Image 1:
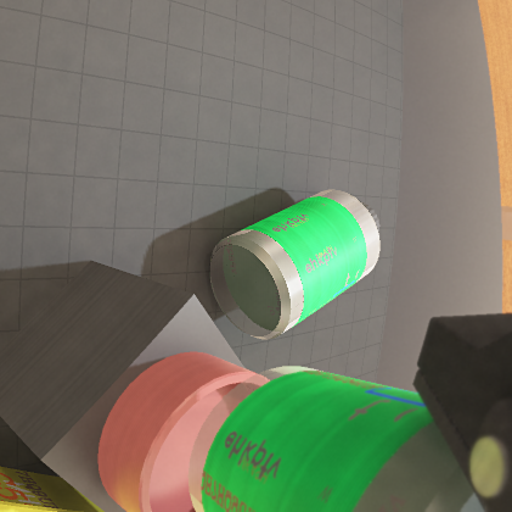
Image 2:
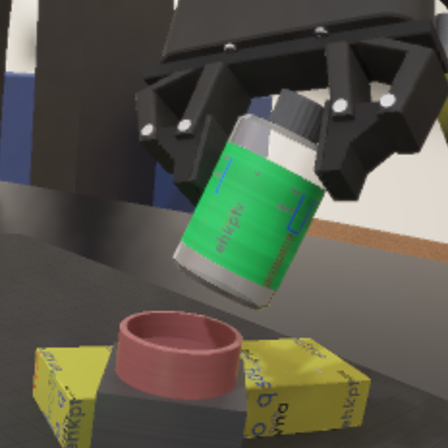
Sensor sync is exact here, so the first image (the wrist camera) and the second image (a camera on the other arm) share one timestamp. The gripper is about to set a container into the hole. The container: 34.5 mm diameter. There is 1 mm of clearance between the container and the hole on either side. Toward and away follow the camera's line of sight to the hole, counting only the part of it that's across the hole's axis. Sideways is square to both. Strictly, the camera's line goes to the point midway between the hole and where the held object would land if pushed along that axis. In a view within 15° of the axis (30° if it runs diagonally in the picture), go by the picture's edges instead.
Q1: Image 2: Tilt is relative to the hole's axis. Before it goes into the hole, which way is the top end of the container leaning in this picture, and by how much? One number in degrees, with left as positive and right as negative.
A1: -20°
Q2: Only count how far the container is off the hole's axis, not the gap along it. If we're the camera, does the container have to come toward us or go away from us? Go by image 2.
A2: away from us
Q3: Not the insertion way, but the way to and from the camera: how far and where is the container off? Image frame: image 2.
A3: 3.7 mm too close to the camera
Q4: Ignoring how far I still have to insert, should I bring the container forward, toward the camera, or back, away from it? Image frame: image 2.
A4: I should bring it back.
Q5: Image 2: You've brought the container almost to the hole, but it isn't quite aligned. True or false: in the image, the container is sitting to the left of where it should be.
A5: False
